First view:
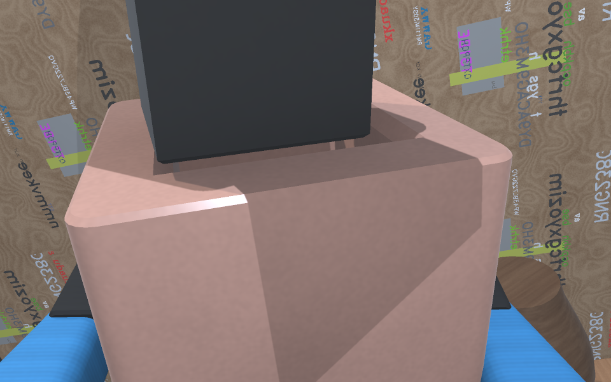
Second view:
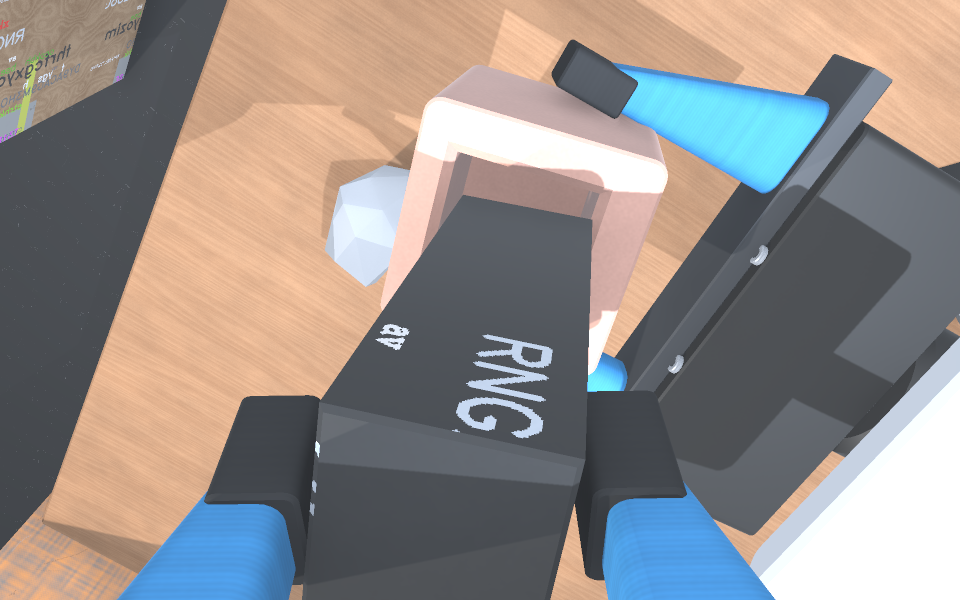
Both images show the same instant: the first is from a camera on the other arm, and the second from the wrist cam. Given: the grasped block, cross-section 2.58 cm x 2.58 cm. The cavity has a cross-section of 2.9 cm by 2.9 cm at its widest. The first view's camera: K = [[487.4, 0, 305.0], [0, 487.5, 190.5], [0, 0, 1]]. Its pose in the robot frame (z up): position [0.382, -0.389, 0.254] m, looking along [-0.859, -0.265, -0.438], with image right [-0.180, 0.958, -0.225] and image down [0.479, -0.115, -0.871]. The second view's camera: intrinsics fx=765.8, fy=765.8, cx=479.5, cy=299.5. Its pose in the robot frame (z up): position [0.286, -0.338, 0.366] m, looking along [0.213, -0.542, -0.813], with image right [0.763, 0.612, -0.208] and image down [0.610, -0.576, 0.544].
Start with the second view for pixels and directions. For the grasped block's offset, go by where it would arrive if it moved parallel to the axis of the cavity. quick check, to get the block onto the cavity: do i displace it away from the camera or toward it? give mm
toward the camera, 4 mm
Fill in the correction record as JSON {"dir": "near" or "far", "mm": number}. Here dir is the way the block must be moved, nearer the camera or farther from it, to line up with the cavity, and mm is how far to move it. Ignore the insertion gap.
{"dir": "near", "mm": 4}
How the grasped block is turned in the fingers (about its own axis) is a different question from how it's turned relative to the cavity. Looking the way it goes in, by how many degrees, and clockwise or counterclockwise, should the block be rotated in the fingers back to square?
It should be rotated 9.7° counterclockwise back to square.
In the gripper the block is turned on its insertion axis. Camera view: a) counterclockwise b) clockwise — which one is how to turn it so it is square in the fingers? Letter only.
a
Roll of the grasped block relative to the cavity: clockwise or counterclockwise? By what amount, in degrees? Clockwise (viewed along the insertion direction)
Counterclockwise, 6.0°
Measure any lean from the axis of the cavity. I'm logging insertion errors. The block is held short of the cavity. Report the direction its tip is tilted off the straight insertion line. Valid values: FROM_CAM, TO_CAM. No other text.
FROM_CAM
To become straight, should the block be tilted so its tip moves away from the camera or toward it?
It should be tilted so its tip moves toward the camera.
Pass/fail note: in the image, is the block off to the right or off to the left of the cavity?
Off to the right
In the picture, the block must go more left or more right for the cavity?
More left
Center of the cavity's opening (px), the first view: (270, 118)
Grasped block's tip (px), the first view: (244, 123)
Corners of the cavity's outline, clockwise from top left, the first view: (168, 105), (333, 87), (403, 134), (171, 166)
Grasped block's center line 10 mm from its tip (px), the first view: (239, 49)
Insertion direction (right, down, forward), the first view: [0.05, 0.91, 0.42]
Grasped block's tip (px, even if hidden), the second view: (516, 267)
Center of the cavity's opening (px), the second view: (507, 242)
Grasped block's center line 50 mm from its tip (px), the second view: (481, 380)
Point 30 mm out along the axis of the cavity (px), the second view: (486, 302)
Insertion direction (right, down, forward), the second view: [0.15, -0.40, 0.90]
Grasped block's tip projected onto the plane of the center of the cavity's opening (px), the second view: (516, 265)
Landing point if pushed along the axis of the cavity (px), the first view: (244, 127)
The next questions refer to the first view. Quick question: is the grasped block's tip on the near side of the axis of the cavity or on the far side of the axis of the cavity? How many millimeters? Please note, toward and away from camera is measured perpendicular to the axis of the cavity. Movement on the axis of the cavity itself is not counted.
Near side, 4 mm
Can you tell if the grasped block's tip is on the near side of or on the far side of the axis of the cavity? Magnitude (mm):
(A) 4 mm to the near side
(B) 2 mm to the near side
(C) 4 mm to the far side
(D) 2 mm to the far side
A
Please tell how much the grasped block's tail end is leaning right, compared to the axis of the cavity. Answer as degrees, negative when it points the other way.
2.4
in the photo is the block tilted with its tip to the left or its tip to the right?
left
